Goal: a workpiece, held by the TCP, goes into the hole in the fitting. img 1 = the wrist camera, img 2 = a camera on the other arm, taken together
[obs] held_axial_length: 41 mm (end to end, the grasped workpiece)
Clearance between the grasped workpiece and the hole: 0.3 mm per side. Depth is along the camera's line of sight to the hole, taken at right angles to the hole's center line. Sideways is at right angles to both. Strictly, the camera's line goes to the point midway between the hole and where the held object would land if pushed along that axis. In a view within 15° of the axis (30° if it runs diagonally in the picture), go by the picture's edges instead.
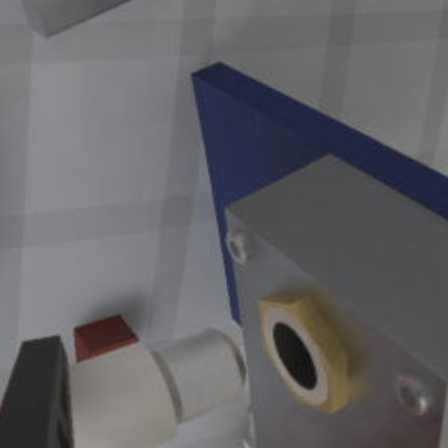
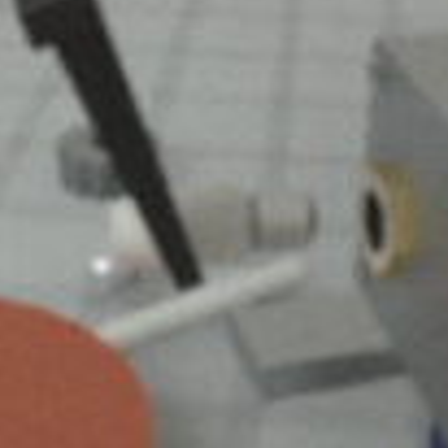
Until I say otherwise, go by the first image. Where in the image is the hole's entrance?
[294, 356]

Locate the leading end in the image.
[232, 359]

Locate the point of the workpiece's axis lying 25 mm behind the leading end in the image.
[87, 415]

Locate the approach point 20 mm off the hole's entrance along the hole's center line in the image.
[191, 411]

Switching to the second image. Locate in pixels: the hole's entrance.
[374, 221]

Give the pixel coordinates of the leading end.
[313, 217]

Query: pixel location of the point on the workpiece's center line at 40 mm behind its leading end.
[115, 233]

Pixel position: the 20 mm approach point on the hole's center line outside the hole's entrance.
[277, 231]

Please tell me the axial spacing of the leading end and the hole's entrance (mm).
11.0 mm

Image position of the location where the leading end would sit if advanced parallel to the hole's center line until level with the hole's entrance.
[364, 212]

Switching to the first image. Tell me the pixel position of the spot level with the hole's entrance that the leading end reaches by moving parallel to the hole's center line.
[289, 329]

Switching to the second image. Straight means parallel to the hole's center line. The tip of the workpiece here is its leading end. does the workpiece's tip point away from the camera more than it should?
no

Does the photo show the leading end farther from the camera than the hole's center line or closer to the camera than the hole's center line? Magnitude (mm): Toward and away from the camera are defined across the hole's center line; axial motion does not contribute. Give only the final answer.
farther, 5.5 mm

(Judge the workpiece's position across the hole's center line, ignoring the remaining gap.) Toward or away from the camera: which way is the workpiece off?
Away from the camera

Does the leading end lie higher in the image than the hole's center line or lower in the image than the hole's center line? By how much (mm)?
higher, 2.1 mm

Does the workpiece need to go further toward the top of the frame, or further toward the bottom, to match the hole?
Further toward the bottom

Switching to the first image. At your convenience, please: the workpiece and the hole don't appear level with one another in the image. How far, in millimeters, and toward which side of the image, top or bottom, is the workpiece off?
Toward the top, 4.6 mm
